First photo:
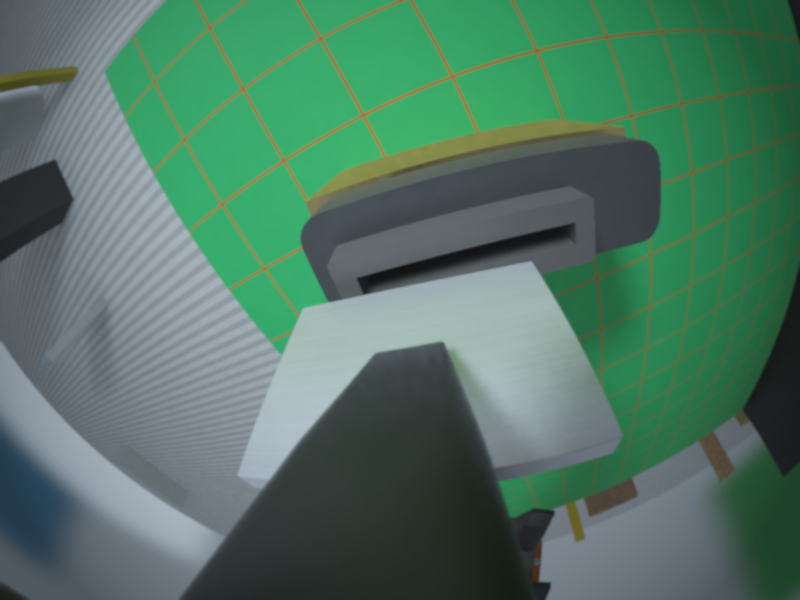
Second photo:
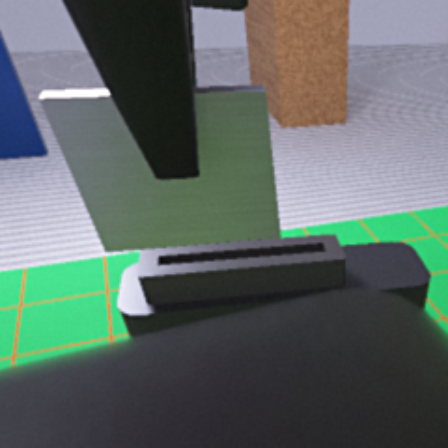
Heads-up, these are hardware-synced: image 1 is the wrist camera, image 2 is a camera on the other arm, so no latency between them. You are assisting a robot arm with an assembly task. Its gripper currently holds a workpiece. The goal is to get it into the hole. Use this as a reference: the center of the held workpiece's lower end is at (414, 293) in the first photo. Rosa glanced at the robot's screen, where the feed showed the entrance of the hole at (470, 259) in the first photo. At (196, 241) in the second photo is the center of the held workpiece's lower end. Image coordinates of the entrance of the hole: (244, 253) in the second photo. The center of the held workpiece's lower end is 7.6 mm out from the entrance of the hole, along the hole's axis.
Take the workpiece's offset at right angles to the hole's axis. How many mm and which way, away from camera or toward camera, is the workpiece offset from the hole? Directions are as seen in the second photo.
0.9 mm toward the camera.
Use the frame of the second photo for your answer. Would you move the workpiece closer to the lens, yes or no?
No
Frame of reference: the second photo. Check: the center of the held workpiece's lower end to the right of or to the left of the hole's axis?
left
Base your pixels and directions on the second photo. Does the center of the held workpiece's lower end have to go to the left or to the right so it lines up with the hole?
right
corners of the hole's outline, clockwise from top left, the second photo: (158, 255), (323, 242), (326, 251), (157, 265)
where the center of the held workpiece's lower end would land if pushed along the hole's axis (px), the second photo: (200, 259)
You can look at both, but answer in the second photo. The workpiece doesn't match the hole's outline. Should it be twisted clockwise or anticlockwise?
anticlockwise
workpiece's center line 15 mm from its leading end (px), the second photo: (186, 203)
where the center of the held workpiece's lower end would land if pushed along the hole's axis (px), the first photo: (413, 279)
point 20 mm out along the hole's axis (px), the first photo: (486, 297)
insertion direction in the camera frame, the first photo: [0.02, -0.53, 0.85]
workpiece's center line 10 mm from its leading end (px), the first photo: (414, 317)
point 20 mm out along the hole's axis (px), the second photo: (237, 205)
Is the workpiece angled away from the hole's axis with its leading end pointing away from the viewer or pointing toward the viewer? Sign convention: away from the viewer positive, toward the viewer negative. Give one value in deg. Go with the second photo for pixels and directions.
3
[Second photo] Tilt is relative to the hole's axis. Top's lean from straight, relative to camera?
3° toward the camera.
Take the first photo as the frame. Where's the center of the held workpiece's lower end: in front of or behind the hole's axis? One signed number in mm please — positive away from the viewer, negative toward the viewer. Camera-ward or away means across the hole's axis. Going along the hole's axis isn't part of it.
2.2
